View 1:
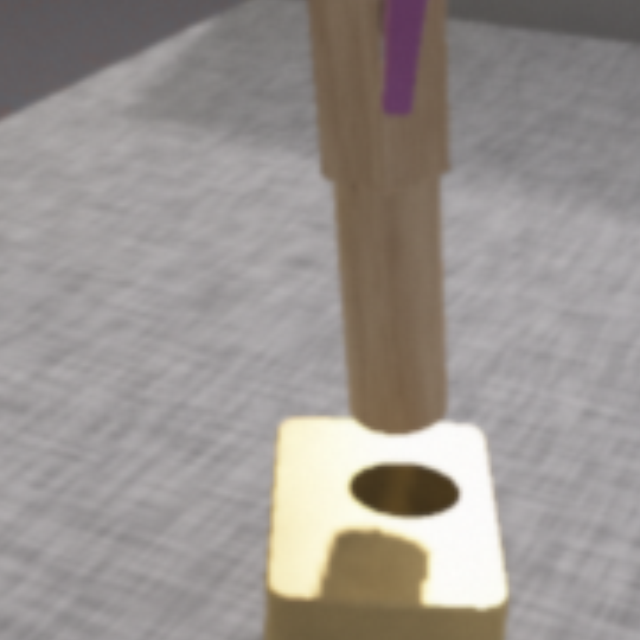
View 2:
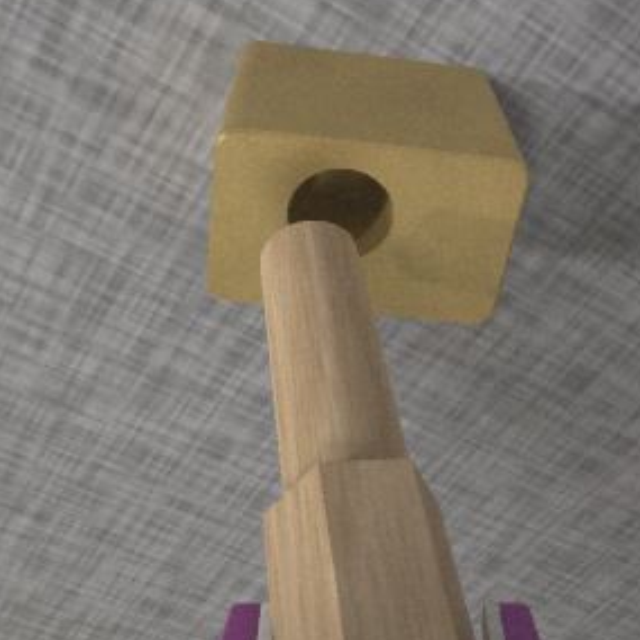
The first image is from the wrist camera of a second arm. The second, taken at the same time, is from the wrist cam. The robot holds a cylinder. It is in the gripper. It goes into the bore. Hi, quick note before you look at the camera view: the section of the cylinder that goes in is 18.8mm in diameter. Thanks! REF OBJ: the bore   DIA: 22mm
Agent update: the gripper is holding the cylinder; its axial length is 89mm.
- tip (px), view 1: (398, 406)
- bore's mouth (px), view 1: (404, 489)
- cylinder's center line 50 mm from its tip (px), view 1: (386, 177)
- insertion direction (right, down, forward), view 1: [0.00, 0.91, 0.41]
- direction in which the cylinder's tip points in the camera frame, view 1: [0.11, 0.84, 0.53]
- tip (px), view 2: (309, 259)
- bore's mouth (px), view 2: (340, 215)
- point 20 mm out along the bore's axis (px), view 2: (341, 271)
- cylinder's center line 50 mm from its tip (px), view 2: (348, 485)
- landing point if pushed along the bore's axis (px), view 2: (310, 220)
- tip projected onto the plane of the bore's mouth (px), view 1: (394, 472)

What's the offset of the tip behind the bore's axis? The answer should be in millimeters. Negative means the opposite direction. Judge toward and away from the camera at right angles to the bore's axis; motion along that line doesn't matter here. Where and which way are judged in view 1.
5.9

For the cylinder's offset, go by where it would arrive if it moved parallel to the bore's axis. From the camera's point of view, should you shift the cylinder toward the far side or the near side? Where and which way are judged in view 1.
The near side

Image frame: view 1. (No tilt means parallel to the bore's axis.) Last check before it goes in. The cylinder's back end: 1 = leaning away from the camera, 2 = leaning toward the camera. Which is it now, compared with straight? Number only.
2

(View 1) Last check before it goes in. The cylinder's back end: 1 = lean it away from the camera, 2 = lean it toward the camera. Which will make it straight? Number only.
1

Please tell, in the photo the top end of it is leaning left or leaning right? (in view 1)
left

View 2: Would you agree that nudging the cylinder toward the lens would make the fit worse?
No

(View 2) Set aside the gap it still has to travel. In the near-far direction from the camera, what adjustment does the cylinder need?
Move it nearer the camera.

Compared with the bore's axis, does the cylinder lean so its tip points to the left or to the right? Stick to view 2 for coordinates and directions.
left

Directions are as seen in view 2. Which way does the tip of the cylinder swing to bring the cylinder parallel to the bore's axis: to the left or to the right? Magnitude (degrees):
right, 8°

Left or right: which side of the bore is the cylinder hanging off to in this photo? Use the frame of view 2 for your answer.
left

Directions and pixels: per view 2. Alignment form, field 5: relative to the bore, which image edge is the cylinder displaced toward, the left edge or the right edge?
Left edge
